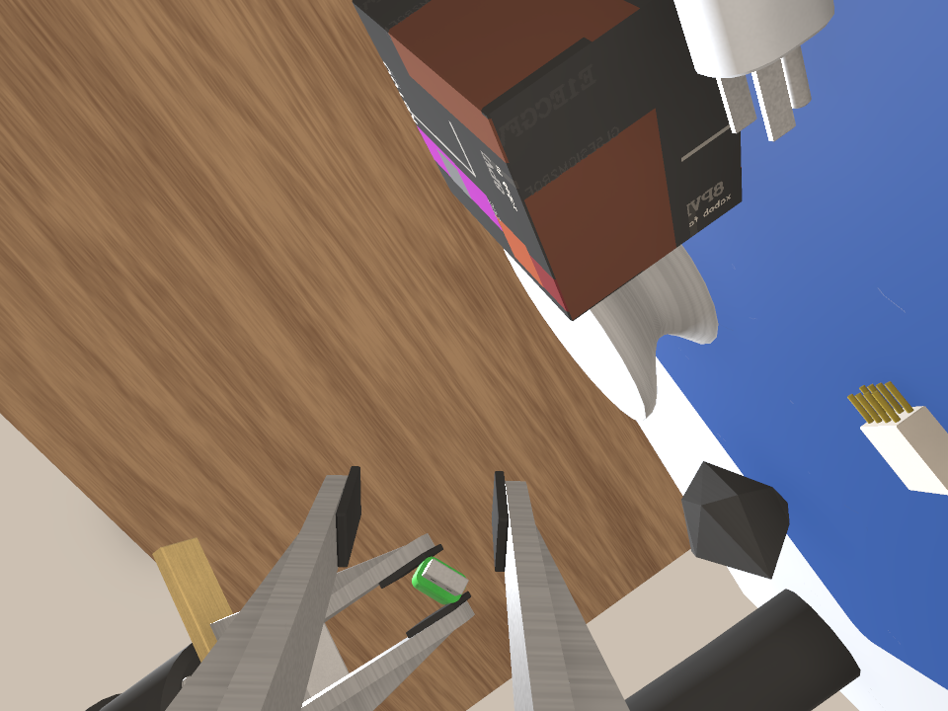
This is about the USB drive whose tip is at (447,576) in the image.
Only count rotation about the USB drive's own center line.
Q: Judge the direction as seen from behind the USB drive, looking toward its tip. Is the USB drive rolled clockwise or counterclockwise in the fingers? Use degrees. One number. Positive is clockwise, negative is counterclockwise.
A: 29

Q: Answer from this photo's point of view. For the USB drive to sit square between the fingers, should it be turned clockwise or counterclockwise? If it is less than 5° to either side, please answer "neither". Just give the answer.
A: Clockwise

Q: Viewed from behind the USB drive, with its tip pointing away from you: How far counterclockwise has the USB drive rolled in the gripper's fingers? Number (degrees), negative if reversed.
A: -29
